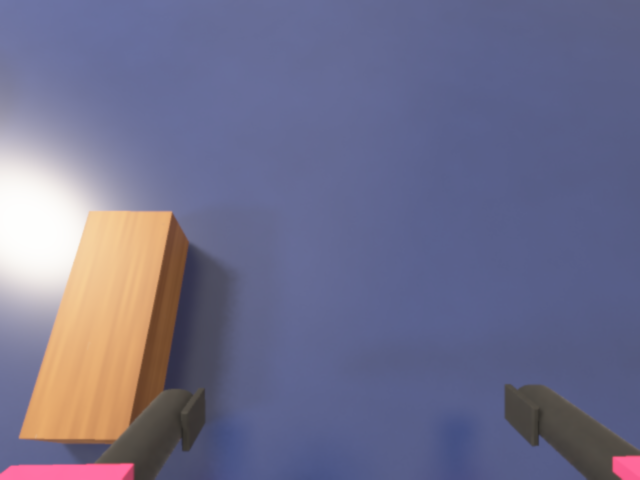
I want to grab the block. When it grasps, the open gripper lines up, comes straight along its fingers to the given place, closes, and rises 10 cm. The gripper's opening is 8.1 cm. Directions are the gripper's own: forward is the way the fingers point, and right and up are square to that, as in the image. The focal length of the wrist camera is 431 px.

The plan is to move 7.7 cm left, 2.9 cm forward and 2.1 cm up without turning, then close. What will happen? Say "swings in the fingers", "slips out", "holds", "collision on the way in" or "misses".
holds
